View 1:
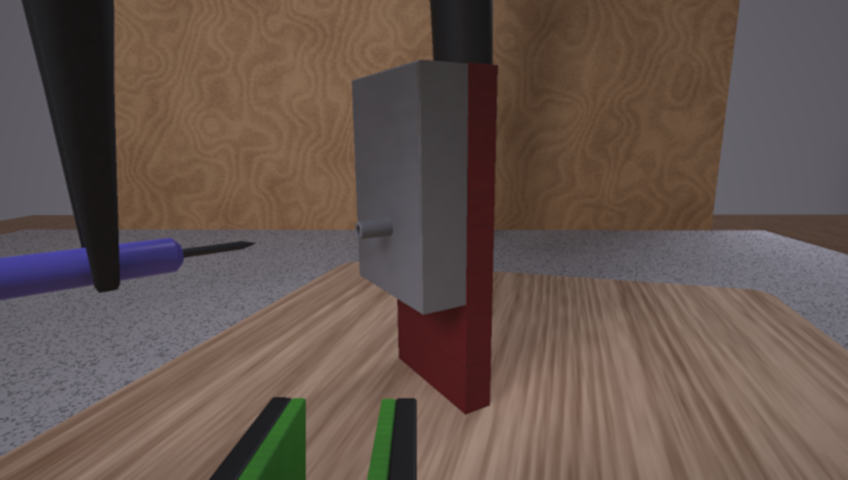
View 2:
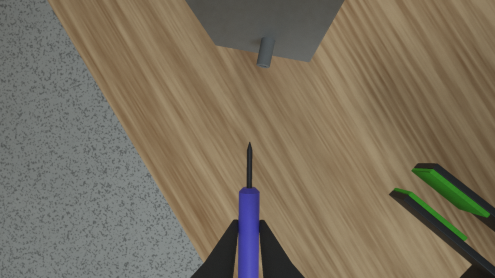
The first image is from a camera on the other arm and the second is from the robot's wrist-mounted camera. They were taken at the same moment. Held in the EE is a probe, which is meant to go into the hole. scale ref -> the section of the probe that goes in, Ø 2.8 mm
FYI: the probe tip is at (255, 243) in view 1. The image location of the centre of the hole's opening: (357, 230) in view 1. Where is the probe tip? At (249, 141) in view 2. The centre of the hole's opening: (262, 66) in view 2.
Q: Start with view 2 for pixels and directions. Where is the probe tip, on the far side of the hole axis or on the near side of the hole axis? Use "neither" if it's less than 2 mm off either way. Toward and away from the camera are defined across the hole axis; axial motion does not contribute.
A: neither
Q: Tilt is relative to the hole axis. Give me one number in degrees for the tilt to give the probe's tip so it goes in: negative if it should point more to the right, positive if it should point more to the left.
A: -11°
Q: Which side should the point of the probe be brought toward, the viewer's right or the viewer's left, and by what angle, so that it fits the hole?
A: The viewer's right, 11°
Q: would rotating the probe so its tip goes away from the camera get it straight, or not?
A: no
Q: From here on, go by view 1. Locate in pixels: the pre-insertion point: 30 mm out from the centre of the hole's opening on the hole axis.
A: (275, 240)
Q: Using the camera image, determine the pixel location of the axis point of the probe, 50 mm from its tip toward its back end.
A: (64, 270)
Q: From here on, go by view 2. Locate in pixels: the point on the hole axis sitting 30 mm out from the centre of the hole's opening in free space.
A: (250, 127)
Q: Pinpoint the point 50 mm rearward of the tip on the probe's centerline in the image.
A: (248, 243)
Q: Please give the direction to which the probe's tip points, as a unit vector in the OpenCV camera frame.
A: [0.01, -1.00, -0.01]
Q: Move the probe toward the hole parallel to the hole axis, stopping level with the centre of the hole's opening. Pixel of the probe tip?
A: (265, 66)
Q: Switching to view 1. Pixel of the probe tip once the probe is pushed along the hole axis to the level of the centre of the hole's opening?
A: (359, 231)
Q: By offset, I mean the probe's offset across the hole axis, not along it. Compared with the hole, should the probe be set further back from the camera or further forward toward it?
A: Further back
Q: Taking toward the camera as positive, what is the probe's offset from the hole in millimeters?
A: 1.0 mm
